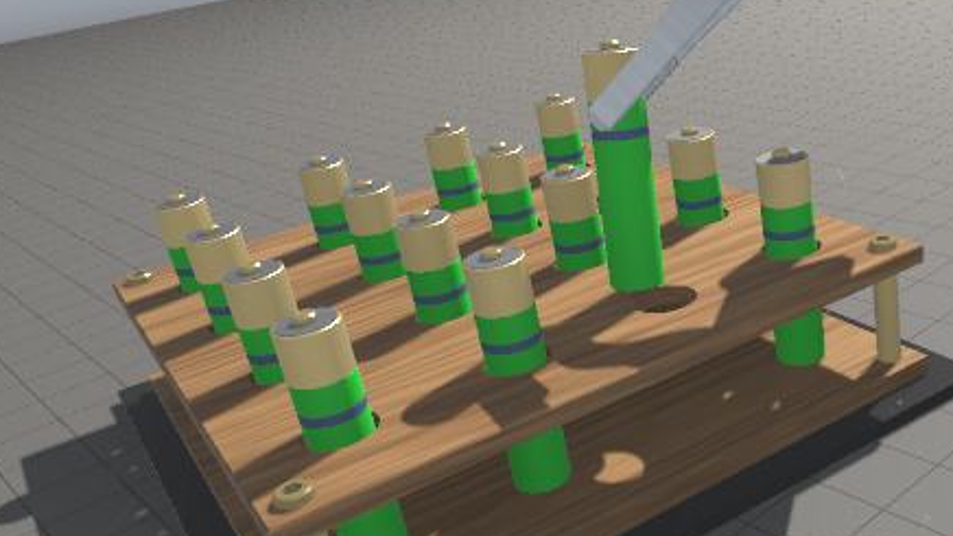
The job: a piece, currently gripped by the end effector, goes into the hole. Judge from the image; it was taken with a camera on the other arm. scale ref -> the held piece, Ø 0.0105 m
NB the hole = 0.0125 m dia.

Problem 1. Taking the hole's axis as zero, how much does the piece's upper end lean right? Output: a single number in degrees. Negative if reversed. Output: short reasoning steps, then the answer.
Lower end at (637, 284)
30 mm back along its center line: (619, 127)
If it were straight, that would be at (612, 131)
The difference has a component of 7.5 px right
At about 5.54 px/mm, that's 7.5 / 5.54 = 1.4 mm
Its upper end leans asin(1.4 / 30) = 3° that way, so its lower end points left
Answer: 3
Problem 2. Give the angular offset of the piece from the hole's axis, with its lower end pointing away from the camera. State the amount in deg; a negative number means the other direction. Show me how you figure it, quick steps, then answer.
If it were straight, the piece would be seen about 67° from end-on
It's seen about 74° from end-on
Its upper end leans 74 - 67 = 7° away from the camera, so its lower end points towards the camera
Answer: -7
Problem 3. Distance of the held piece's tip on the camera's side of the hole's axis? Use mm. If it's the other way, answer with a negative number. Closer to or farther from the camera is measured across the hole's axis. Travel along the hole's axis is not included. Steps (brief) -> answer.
Lower end at (637, 284), hole at (664, 298)
Gap along the axis ≈ 1.8 mm
Pushed straight in, it lands at (639, 292)
Its miss has a component of 9.7 px away from the camera
Scale that way ≈ 2.08 px/mm
Offset = 9.7 / 2.08 = 4.7 mm
Answer: -4.7
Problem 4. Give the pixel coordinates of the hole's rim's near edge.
(666, 312)
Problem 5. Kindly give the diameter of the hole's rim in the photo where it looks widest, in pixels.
66 px
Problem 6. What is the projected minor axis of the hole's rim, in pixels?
26 px
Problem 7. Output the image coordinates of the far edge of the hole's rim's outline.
(661, 286)
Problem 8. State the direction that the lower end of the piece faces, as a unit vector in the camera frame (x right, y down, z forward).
[0.09, 0.95, 0.31]
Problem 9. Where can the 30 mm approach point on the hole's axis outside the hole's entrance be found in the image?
(640, 144)
